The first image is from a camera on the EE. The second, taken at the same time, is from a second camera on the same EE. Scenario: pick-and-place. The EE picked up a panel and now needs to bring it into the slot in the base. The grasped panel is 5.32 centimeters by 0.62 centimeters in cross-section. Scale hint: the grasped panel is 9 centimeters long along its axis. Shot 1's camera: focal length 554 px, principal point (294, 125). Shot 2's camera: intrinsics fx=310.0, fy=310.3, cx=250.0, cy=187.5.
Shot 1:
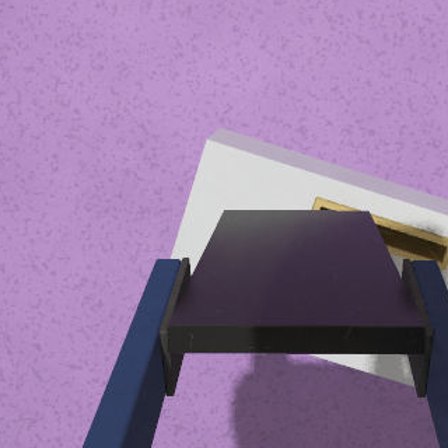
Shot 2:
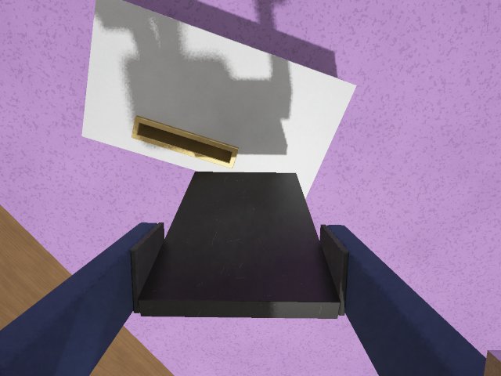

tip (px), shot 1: (296, 218)
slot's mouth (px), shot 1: (381, 234)
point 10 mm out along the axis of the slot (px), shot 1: (385, 242)
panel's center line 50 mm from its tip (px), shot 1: (296, 268)
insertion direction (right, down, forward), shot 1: [0.01, -0.11, 0.99]
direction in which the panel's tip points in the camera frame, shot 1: [0.01, -0.11, 0.99]
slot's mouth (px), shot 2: (185, 143)
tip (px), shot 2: (245, 177)
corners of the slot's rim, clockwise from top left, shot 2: (139, 123), (232, 152), (229, 163), (137, 134)
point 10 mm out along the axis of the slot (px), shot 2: (181, 149)
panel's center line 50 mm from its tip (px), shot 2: (243, 228)
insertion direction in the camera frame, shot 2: [0.00, -0.42, 0.91]
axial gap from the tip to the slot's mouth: 19.2 mm
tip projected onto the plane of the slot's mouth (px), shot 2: (246, 164)
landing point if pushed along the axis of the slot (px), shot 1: (296, 204)
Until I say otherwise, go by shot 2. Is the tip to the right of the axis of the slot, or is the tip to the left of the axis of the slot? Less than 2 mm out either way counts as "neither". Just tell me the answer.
right
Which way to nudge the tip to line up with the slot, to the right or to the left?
left
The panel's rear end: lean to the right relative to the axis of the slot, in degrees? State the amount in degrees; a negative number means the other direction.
0
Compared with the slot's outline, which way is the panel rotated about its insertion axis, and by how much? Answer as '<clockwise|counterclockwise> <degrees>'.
counterclockwise 18
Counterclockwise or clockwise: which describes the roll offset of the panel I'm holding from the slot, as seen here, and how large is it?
Counterclockwise, 18°.
